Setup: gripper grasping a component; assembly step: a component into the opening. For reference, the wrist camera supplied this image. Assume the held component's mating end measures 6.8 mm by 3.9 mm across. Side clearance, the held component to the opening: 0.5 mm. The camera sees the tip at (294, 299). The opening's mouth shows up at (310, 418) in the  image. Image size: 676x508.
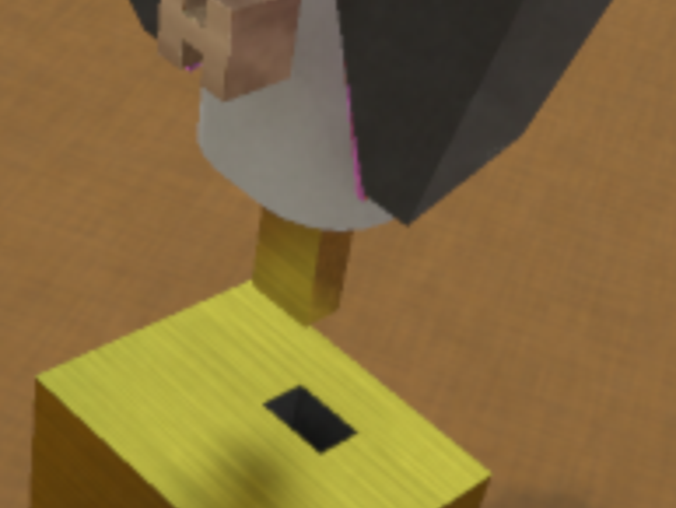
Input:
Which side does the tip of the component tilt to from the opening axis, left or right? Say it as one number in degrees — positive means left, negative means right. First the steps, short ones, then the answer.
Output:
Tip at (294, 299)
20 mm back along its center line: (326, 102)
If it were straight, that would be at (334, 99)
The difference has a component of 7.2 px left
At about 13.13 px/mm, that's 7.2 / 13.13 = 0.5 mm
Its back end leans asin(0.5 / 20) = 1° that way, so its tip points right
Answer: -1
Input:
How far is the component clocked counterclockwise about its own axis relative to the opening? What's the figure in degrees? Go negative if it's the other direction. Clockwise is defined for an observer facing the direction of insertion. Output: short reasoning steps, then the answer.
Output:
Across its tip, its midline runs from (268, 277) to (321, 320)
Matched to the opening, that would run from (268, 277) to (321, 320)
So it's rolled about 0°
Answer: 0
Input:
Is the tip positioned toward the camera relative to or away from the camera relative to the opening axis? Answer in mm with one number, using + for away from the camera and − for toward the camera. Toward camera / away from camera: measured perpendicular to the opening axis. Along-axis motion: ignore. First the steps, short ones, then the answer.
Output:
Tip at (294, 299), opening at (310, 418)
Gap along the axis ≈ 10.5 mm
Pushed straight in, it lands at (277, 387)
Its miss has a component of 23.7 px away from the camera
Scale that way ≈ 7.52 px/mm
Offset = 23.7 / 7.52 = 3.2 mm
Answer: 3.2
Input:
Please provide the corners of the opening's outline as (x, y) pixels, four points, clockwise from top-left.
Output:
(261, 404), (300, 383), (359, 433), (320, 455)
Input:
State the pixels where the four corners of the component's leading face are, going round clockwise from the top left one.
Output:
(251, 285), (284, 269), (338, 312), (305, 329)
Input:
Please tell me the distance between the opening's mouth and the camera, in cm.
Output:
13.1 cm
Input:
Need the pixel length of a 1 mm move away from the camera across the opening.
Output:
7.6
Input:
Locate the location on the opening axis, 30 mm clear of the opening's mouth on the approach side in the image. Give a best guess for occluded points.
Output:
(373, 136)
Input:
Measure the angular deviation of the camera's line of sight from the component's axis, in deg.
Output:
50°
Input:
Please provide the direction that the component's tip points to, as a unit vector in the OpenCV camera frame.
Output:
[-0.20, 0.70, 0.68]
